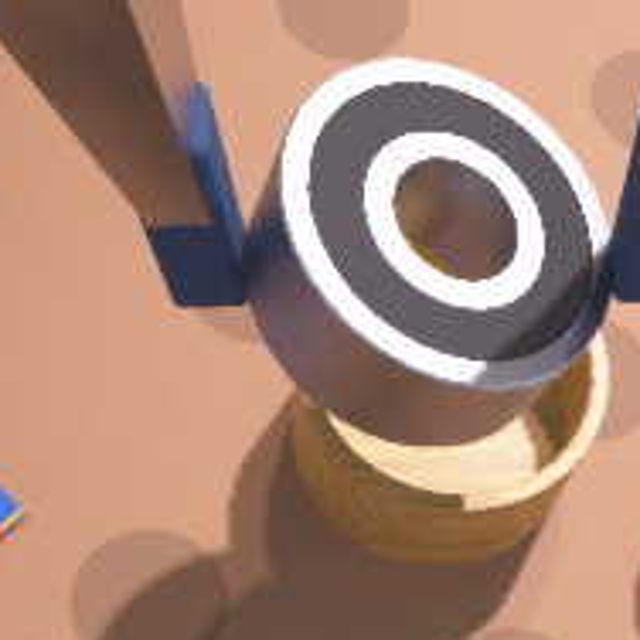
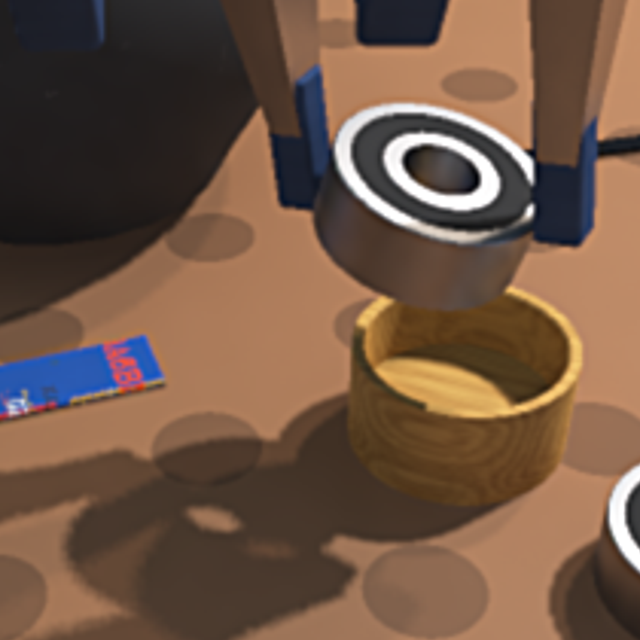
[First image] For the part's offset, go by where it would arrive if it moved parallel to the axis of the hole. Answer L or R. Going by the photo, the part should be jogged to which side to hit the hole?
R
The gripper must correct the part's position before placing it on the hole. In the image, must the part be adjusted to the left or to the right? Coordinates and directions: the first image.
To the right
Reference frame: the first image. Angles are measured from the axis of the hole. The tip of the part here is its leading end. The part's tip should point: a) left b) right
b
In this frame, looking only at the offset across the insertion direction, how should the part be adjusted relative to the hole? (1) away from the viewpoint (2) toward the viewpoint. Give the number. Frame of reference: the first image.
1
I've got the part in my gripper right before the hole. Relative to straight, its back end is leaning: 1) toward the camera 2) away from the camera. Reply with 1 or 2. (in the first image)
2
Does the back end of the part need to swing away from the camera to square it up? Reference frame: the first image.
No
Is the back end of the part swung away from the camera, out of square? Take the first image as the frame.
Yes
